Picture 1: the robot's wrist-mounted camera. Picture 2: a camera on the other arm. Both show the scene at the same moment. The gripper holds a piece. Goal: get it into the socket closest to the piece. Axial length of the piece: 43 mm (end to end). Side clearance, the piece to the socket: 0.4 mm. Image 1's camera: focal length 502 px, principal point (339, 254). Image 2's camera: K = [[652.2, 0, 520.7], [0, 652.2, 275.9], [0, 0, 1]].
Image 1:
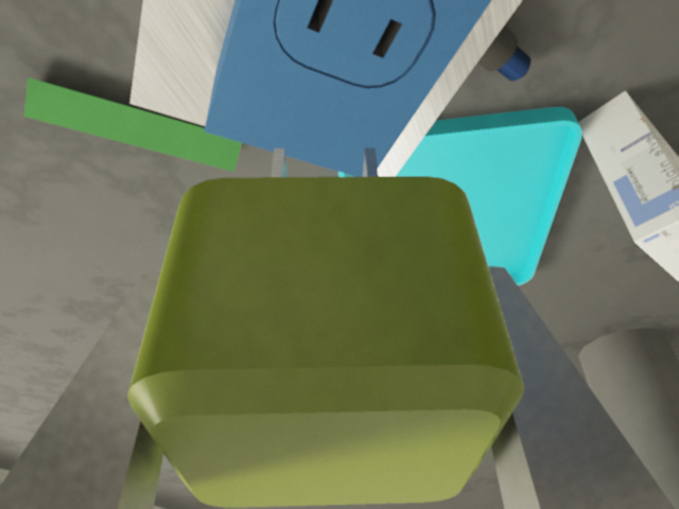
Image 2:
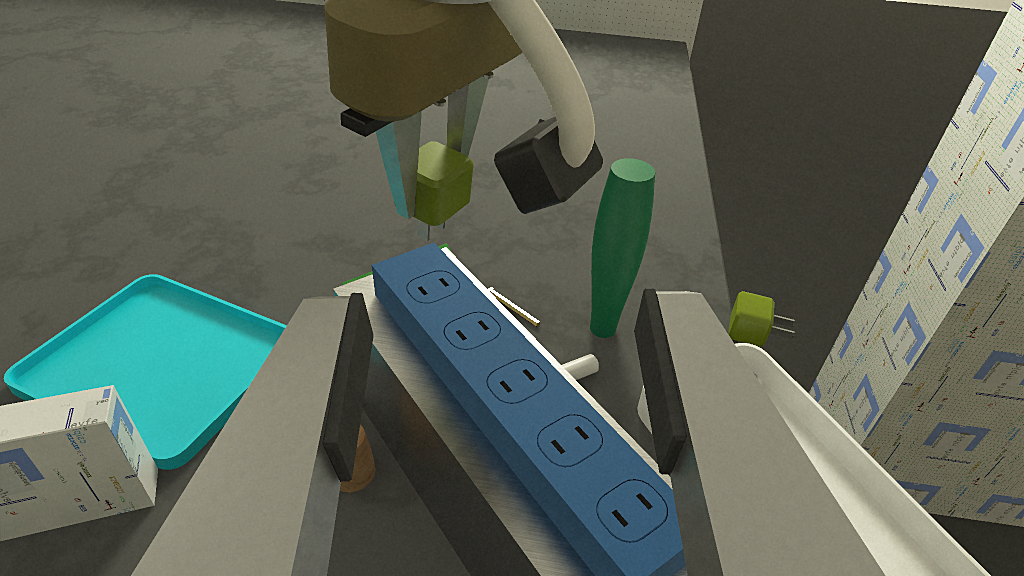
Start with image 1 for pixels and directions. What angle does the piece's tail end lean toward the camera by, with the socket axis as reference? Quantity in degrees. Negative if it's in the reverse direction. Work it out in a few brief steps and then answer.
If it were straight, the piece would be seen about 43° from end-on
It's seen about 38° from end-on
Its tail end leans 43 - 38 = 5° toward the camera, so its tip points away from the camera
=> 5

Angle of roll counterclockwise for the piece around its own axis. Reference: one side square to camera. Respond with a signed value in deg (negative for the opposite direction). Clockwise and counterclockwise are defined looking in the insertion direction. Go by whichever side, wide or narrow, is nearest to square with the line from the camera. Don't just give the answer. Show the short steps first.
Across its tip, its midline runs from (275, 164) to (373, 164)
Square to the camera, that would run from (275, 164) to (373, 164)
So it's rolled about 0°
=> 0

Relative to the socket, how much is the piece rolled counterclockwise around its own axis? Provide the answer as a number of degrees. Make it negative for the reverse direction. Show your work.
Across its tip, its midline runs from (275, 164) to (373, 164)
Matched to the socket, that would run from (278, 149) to (368, 178)
So it's rolled about 23° counterclockwise
=> 23

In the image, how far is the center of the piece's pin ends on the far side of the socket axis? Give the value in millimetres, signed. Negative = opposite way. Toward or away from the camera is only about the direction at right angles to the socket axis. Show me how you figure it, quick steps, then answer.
Image 1: tip at (324, 164), socket at (354, 26)
Image 2: tip at (431, 232), socket at (433, 286)
Let g be the gap along the axis, d the offset away from image 1's camera, and s the offset to the right in image 1
s ≈ -6.0 mm
In image 1 it looks 17.7 mm out along the axis: 0.49 g + 0.87 d + 0.06 s = 17.7
In image 2 it looks 27.1 mm out along the axis: 0.75 g + 0.38 d - 0.54 s = 27.1
Solving: g = 29.8 mm, d = 4.0 mm
=> 4.0
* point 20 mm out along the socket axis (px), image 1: (361, 97)
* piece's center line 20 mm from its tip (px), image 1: (326, 270)
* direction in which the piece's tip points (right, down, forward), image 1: [-0.03, -0.75, 0.66]
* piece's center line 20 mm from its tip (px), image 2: (432, 200)
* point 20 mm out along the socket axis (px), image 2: (432, 256)
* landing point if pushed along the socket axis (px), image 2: (433, 277)
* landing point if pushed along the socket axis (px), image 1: (322, 50)
